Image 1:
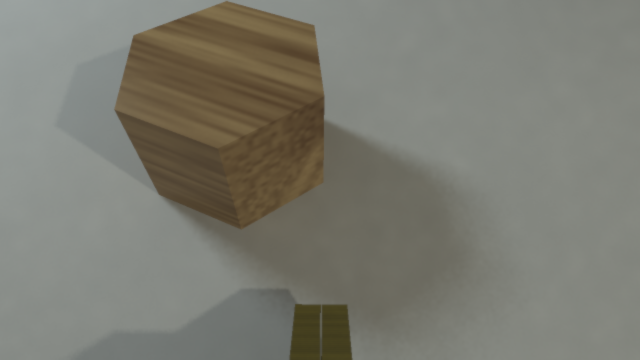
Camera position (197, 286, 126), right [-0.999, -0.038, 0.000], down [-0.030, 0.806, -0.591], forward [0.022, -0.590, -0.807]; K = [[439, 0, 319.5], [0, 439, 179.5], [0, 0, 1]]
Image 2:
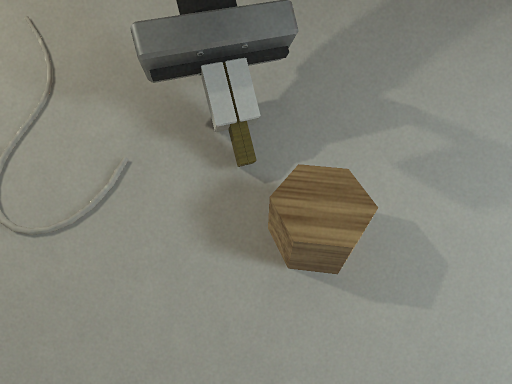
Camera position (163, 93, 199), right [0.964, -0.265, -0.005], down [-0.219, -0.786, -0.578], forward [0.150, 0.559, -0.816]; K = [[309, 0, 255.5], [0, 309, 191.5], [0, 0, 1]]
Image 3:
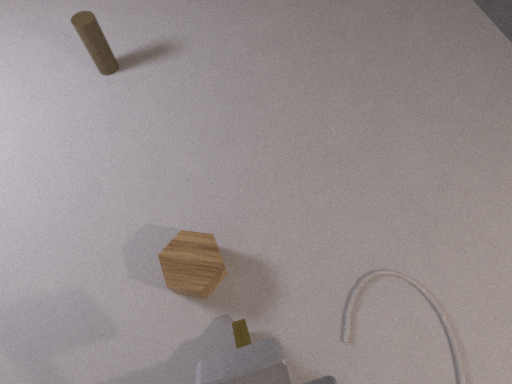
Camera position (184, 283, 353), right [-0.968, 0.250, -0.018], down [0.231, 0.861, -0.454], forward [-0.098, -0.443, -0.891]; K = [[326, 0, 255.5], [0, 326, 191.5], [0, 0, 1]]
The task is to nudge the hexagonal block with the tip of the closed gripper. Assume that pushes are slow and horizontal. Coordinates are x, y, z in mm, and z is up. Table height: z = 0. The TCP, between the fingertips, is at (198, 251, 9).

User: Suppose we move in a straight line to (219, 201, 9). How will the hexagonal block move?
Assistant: It slides along with almost no turn.

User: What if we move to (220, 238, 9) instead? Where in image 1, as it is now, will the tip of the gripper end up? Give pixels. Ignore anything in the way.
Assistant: (246, 283)
